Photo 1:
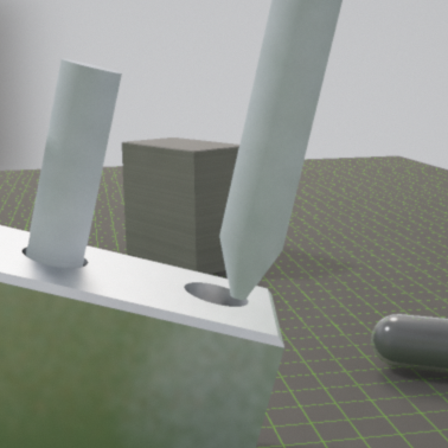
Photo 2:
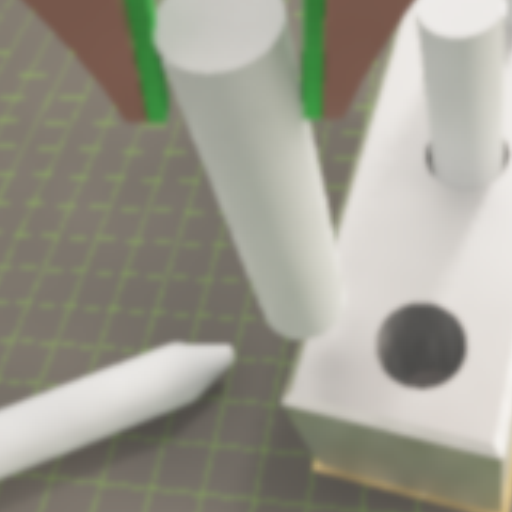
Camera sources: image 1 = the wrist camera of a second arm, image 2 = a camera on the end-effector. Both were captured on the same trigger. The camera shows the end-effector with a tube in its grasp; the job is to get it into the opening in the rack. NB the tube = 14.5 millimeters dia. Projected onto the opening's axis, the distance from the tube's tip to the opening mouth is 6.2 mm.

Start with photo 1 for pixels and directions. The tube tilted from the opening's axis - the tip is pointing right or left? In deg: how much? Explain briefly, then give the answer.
Tip at (238, 297)
50 mm back along its center line: (289, 77)
If it were straight, that would be at (296, 78)
The difference has a component of 7.3 px left
At about 4.7 px/mm, that's 7.3 / 4.7 = 1.6 mm
Its tail end leans asin(1.6 / 50) = 2° that way, so its tip points right
Final answer: Right, 2°

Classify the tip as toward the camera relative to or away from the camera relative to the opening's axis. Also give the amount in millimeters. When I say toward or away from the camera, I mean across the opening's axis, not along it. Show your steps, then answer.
Photo 1: tip at (238, 297), opening at (216, 294)
Photo 2: tip at (312, 328), opening at (421, 344)
Let g be the gap along the axis, d the offset away from photo 1's camera, and s the offset to the right in photo 1
s ≈ 5.4 mm
In photo 1 it looks 0.6 mm out along the axis: 0.96 g + 0.29 d = 0.6
In photo 2 it looks -19.0 mm across the axis (right is positive): 0.88 d - 0.47 s = -19.0
Solving: g = 6.3 mm, d = -18.7 mm
Final answer: Toward, 18.7 mm

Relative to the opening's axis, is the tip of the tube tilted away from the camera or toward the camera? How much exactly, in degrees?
Toward, 2°
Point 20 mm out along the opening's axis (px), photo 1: (235, 219)
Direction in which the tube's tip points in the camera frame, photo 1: [-0.21, 0.95, 0.23]
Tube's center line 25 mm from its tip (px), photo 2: (294, 269)
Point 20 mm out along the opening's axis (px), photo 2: (413, 302)
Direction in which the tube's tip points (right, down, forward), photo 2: [0.14, 0.53, 0.84]
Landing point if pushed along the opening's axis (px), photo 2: (317, 341)
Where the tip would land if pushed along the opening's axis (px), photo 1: (231, 322)

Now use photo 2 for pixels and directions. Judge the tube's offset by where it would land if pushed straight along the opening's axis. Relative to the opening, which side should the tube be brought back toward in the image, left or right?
Right

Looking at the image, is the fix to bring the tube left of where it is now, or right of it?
The fix is to bring it right.
